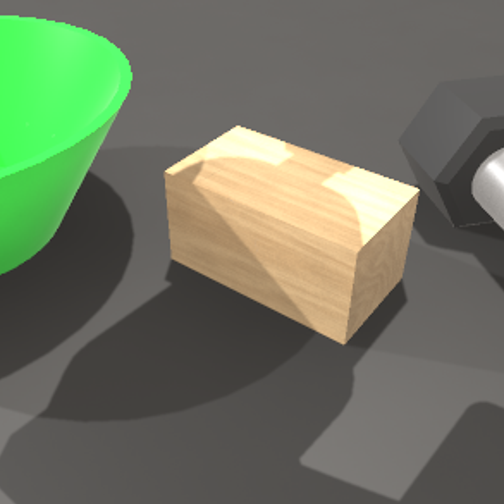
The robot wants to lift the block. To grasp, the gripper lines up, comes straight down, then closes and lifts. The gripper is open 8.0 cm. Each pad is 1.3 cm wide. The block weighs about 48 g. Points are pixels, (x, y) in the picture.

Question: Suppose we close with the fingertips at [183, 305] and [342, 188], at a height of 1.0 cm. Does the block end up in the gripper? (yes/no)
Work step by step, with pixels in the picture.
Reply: Way in: clear.
The fingers overlap it by 2.3 cm from their tips.
Width at the pads: 3.7 cm
Once gripped, the pads press on it head-on.
Weight: about 48 g
Center of mass: [286, 226], 0.4 cm horizontally from the middle of where it's gripped
The pads can hold that.
Answer: yes
